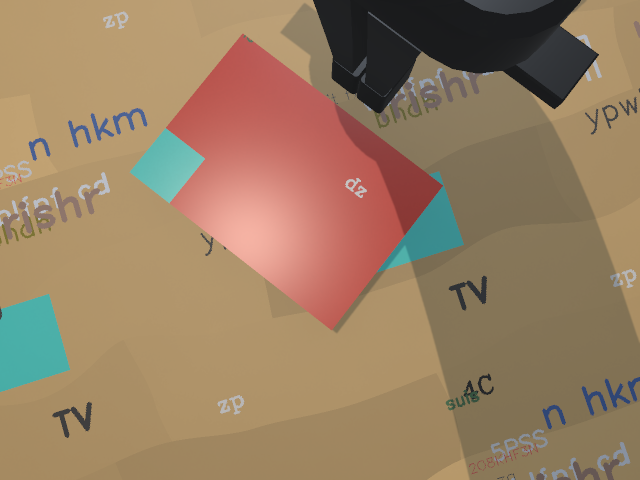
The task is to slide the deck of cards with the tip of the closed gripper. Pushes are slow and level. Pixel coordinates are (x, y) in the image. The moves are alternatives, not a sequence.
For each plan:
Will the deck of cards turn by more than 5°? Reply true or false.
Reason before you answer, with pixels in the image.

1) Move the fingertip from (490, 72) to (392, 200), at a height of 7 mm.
Center of mass: (287, 183)
Looking along the push, its line passes 34 mm left of the center of mass.
Pushing on the left turns it clockwise.
Answer: true

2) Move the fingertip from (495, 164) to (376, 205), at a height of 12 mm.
Center of mass: (287, 183)
Looking along the push, its line passes 19 mm left of the center of mass.
Pushing on the left turns it clockwise.
Answer: true

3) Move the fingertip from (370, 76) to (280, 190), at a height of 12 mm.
Center of mass: (287, 183)
The line of the push goes through the center of mass.
That leaves almost no lever to turn it.
Answer: false

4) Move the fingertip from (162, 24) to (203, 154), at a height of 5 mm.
Center of mass: (287, 183)
Looking along the push, its line passes 26 mm right of the center of mass.
Pushing on the right turns it counterclockwise.
Answer: true

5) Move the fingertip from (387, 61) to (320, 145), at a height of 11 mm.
Center of mass: (287, 183)
Looking along the push, its line passes 1 mm left of the center of mass.
That leaves almost no lever to turn it.
Answer: false
